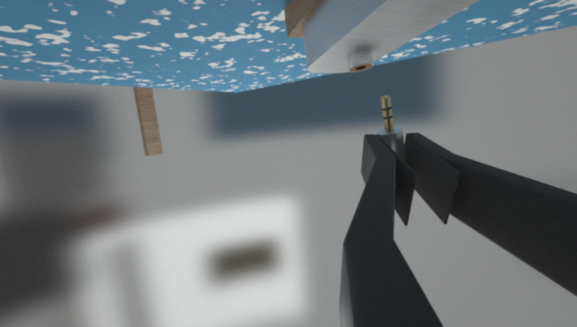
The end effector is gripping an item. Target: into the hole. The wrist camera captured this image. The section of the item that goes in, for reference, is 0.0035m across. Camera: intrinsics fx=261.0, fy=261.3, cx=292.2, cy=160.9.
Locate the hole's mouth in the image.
(360, 67)

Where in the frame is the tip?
(385, 96)

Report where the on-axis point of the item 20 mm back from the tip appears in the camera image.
(391, 144)

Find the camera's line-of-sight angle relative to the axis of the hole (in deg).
74°

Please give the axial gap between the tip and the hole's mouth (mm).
11 mm

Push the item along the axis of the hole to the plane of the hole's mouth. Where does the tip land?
(380, 67)

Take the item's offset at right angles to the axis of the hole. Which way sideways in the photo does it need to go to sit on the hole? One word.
left

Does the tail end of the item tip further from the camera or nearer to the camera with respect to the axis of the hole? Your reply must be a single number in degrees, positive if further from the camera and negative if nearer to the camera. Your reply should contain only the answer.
19

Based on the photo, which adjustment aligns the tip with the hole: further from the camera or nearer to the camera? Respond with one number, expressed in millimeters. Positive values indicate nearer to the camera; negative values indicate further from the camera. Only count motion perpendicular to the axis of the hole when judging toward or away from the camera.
6
